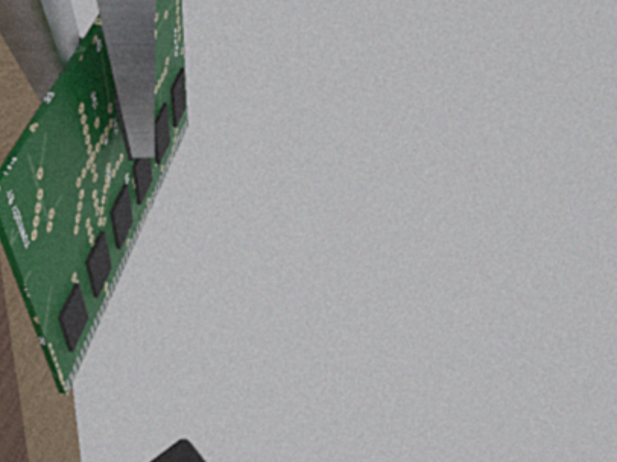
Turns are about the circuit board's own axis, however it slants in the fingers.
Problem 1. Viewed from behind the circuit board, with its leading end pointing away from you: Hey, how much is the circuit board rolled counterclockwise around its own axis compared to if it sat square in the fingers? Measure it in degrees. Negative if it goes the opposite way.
-16.6
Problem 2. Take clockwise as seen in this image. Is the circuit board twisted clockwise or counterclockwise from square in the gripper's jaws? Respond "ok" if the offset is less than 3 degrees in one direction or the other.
clockwise
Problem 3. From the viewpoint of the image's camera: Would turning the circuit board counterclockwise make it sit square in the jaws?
yes
